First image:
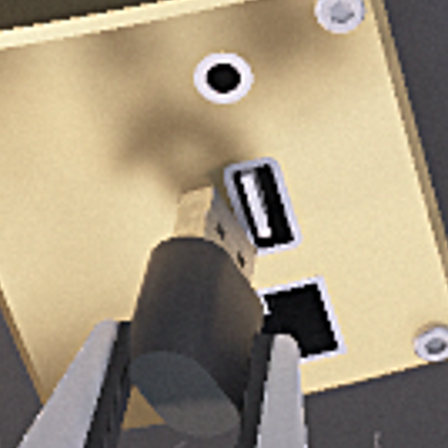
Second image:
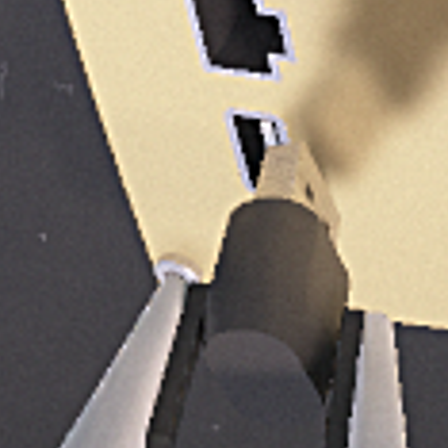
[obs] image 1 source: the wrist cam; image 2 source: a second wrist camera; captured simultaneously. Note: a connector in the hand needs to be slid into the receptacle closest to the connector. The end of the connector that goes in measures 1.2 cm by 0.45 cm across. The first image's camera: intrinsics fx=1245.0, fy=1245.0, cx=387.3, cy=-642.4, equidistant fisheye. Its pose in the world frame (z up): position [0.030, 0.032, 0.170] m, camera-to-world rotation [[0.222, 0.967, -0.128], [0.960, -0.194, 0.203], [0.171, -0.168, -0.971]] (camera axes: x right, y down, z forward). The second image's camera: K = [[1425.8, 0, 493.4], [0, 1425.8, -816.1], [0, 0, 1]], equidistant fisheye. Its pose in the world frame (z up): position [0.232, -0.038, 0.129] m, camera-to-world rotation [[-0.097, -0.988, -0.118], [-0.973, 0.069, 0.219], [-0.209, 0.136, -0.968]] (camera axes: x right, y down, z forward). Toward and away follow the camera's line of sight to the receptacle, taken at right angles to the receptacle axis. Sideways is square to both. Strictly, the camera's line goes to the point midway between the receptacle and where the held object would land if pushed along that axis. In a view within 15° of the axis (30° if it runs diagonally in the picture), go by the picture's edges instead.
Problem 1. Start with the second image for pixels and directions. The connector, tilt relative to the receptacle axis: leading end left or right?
left

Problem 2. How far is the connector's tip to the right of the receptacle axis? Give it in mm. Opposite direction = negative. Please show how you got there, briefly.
Leading end at [304, 182], receptacle at [263, 155]
Gap along the axis ≈ 2.7 mm
Pushed straight in, it lands at [311, 166]
Its miss has a component of 48.1 px right
Scale that way ≈ 9.08 px/mm
Offset = 48.1 / 9.08 = 5.3 mm
=> 5.3

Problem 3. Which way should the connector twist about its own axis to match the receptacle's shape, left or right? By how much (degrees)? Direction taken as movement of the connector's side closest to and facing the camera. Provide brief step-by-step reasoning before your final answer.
Across its leading end, its midline runs from [285, 185] to [323, 178]
Matched to the receptacle, that would run from [283, 181] to [324, 182]
So it's rolled about 12° left
=> 12° right

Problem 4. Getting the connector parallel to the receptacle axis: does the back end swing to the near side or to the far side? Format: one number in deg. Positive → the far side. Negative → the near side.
12

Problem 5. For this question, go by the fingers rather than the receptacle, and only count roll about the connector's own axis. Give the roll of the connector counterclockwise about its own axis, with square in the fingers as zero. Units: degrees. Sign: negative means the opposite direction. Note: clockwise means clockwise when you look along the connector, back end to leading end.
25

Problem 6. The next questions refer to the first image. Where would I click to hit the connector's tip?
[220, 222]

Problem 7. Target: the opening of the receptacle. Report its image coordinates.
[263, 207]

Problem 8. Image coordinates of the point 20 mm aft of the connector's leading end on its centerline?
[198, 326]

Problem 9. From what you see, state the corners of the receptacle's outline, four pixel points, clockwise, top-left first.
[230, 172], [270, 163], [295, 241], [256, 250]

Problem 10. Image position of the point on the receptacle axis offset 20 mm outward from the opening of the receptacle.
[277, 287]

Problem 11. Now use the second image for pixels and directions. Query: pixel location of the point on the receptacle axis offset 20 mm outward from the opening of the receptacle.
[198, 280]

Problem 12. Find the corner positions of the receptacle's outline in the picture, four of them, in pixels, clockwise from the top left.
[231, 113], [275, 120], [294, 194], [252, 188]

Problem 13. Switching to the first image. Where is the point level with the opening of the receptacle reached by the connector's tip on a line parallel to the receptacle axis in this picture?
[219, 212]
